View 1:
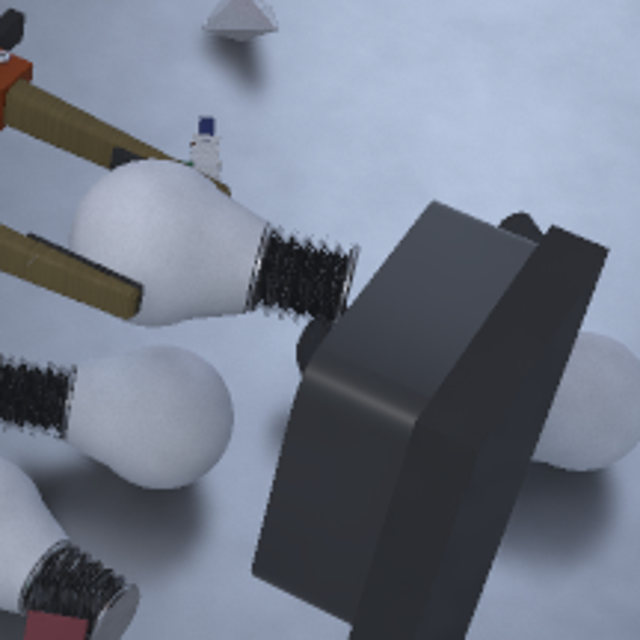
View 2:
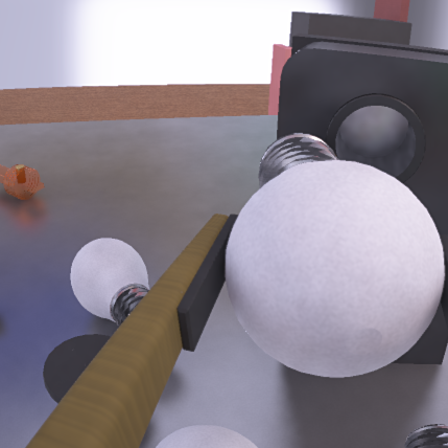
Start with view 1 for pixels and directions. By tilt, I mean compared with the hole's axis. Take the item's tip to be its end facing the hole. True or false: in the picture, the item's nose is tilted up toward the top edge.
True
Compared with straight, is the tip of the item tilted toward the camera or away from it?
The tip is tilted 11° away from the camera.
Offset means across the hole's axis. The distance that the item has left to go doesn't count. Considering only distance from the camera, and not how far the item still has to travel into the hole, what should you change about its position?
Move it closer to the camera
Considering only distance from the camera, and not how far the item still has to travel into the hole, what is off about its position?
It is too far from the camera
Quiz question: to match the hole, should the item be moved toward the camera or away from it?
Toward it
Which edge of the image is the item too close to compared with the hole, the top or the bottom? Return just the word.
top
